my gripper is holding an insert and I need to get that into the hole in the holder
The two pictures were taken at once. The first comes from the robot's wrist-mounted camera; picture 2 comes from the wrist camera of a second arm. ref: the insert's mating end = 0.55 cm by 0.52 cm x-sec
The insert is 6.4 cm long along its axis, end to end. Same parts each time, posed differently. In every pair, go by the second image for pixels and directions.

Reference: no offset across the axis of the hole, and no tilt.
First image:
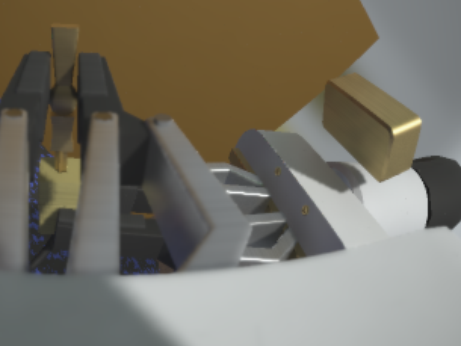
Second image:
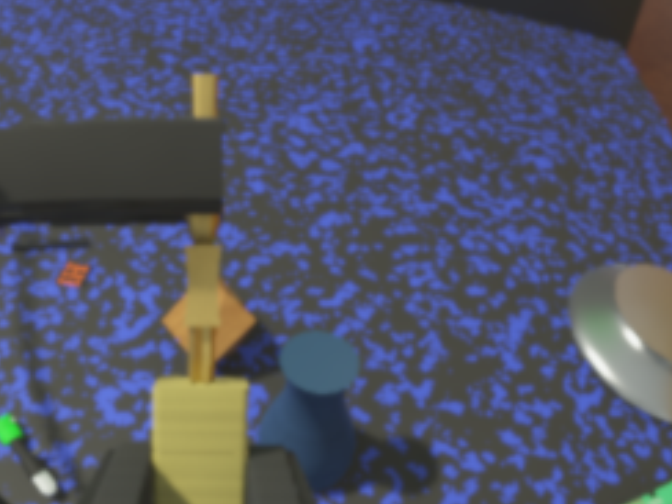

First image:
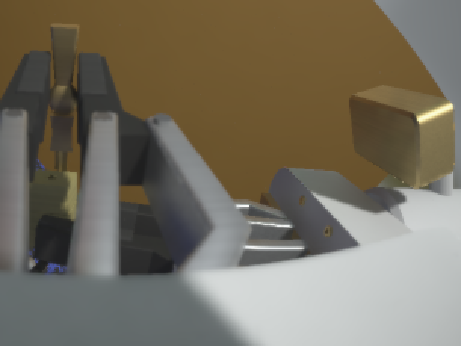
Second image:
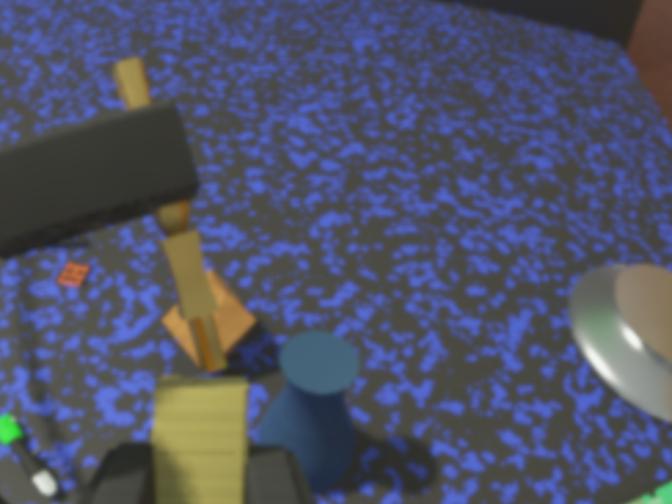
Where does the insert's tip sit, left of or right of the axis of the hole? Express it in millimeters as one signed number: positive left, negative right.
-2.7
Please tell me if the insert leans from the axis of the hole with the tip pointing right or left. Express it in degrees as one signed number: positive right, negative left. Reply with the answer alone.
16.3
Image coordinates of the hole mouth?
(201, 382)
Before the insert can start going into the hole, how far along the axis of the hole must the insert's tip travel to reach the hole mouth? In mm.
3.1 mm

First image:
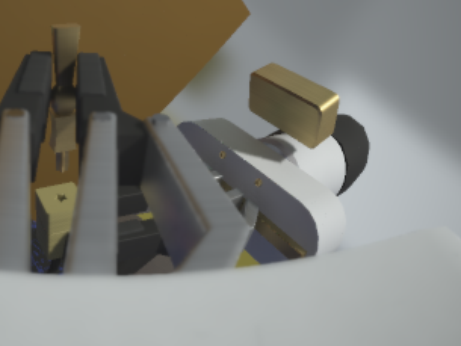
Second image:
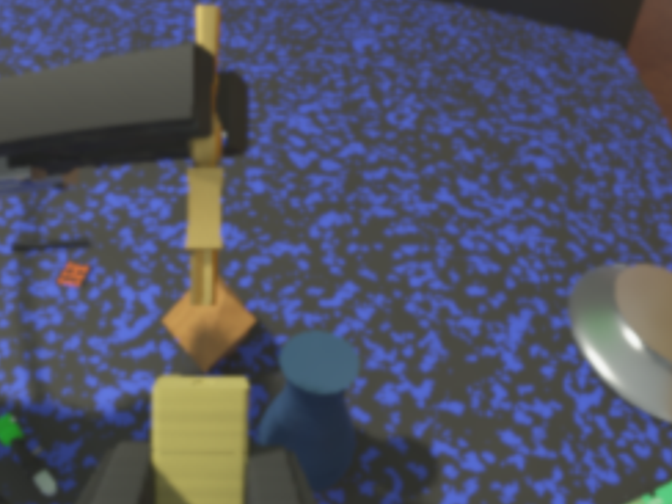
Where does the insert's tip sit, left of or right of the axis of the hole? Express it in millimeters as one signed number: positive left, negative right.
-0.1
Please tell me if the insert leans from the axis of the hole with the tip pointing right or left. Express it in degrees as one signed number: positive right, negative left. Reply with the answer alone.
-0.2
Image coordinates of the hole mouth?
(201, 382)
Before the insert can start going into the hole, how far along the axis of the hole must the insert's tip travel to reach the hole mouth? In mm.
15.9 mm

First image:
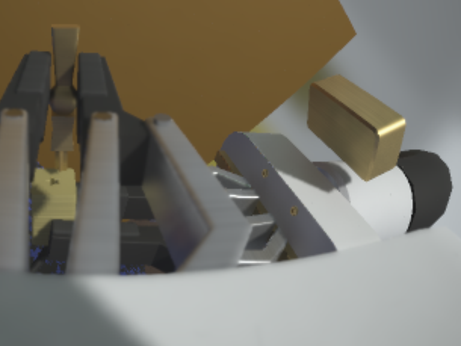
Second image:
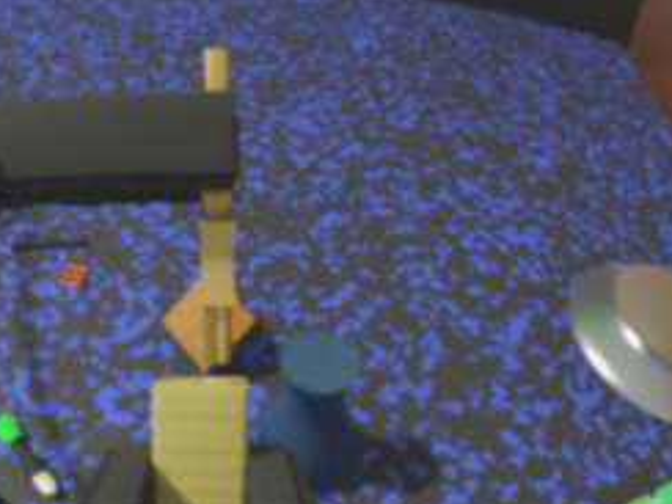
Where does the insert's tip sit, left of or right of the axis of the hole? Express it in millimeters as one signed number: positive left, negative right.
-3.2
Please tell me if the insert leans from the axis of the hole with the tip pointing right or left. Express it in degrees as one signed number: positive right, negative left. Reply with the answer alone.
0.7
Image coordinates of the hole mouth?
(201, 382)
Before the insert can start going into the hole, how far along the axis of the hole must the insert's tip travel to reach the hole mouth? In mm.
4.5 mm

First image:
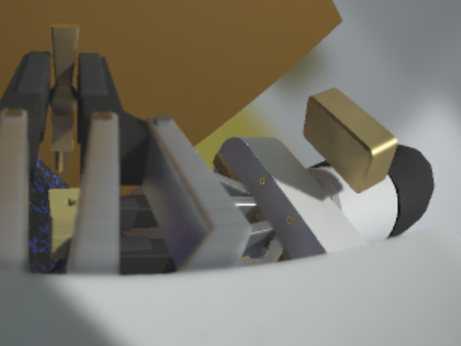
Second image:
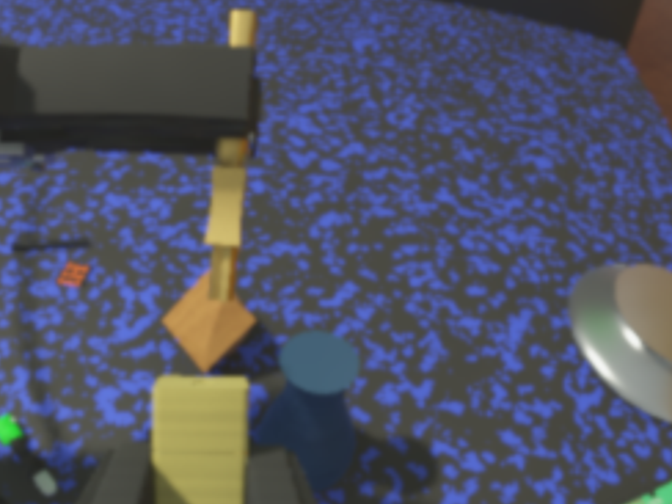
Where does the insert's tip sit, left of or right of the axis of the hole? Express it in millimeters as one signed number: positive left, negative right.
-3.6
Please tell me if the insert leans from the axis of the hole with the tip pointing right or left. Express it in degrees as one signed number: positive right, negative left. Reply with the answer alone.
-4.2
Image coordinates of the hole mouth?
(201, 382)
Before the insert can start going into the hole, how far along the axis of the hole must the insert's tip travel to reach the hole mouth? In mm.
16.9 mm
